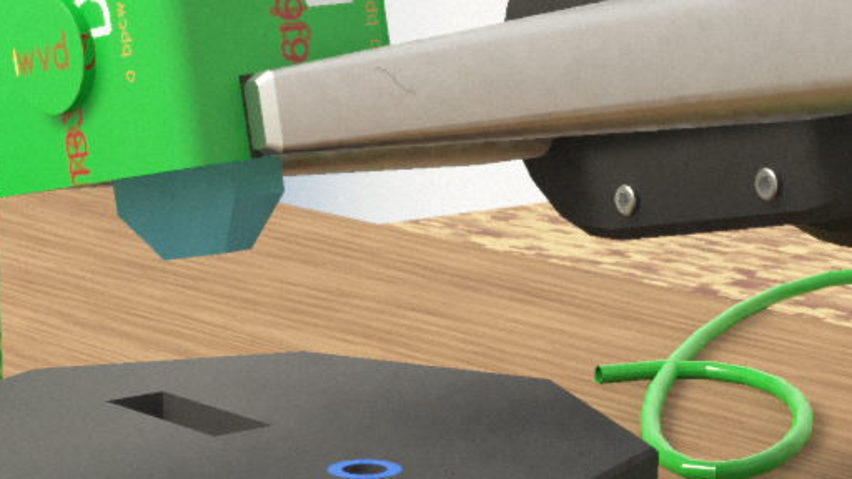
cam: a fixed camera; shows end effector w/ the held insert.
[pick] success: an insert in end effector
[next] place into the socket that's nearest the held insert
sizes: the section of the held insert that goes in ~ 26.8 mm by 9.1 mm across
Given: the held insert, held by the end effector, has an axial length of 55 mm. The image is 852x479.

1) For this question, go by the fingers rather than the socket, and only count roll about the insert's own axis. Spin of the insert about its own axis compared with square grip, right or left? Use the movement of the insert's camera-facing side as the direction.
Right
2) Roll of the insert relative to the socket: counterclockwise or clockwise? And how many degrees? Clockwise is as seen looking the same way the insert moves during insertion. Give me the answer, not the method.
Counterclockwise, 4°
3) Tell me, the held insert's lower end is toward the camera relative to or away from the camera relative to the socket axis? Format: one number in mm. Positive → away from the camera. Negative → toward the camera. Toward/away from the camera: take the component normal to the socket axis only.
-5.8
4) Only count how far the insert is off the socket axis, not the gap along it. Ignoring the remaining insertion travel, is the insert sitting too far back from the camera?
No.
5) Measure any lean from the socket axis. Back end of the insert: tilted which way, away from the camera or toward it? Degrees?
Away from the camera, 9°
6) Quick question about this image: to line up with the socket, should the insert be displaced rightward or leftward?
It should be displaced leftward.
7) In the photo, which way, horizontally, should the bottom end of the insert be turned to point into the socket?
Left
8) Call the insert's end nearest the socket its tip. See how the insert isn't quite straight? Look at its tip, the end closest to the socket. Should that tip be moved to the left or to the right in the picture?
Left
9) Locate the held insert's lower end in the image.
(207,255)
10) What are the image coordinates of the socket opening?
(187,413)
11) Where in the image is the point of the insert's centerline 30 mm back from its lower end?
(175,41)
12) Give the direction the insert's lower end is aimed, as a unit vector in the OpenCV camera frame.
[0.15, 0.99, 0.09]
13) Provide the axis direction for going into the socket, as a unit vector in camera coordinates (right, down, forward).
[0.02, 0.97, 0.25]
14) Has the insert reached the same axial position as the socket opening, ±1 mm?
No
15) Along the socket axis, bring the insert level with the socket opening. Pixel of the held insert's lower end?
(210,422)
